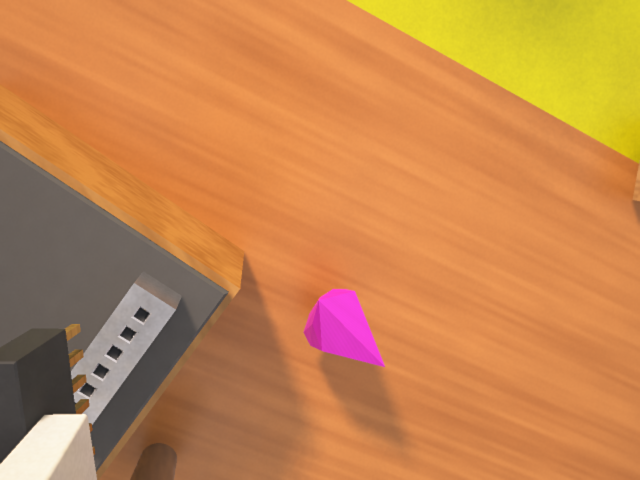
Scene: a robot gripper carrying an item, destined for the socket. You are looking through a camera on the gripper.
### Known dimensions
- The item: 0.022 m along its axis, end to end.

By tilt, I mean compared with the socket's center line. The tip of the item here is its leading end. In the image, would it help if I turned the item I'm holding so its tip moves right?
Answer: No
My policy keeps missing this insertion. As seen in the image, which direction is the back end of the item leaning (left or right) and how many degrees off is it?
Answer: Left, 11.2 degrees
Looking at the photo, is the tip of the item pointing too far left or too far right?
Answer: It's pointing too far right.
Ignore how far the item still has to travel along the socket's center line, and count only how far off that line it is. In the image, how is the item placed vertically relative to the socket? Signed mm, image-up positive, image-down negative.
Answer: -1.0 mm
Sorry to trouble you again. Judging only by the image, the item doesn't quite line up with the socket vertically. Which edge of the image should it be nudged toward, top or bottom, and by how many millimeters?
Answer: Top, 1.0 mm
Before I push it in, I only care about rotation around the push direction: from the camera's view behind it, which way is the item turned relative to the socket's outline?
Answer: Counterclockwise
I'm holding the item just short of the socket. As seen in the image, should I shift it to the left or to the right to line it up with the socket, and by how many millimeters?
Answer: To the right, 1.9 mm
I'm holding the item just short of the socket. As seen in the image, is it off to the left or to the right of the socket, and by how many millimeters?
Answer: To the left, 1.9 mm
